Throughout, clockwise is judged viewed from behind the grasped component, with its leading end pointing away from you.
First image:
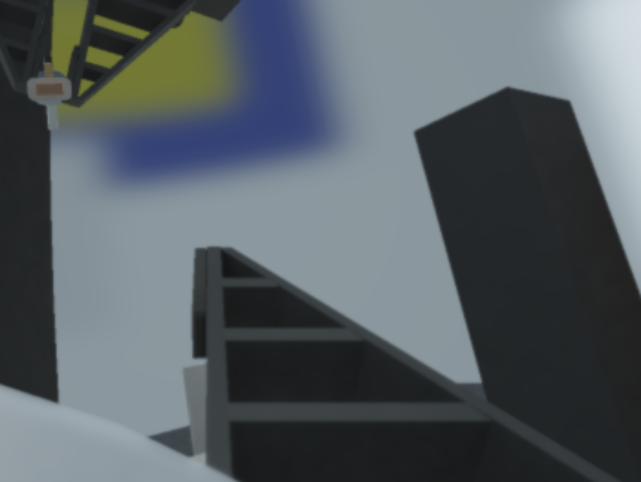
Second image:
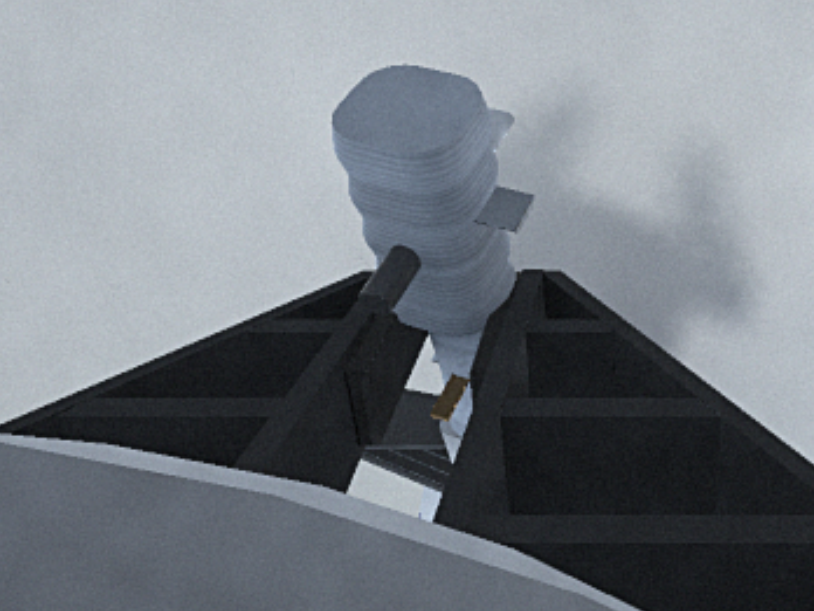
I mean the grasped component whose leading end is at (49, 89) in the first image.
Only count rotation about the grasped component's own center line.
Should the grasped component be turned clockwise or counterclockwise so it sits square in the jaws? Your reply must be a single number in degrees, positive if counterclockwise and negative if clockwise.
17
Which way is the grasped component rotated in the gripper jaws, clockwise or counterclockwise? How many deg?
Clockwise, 17°
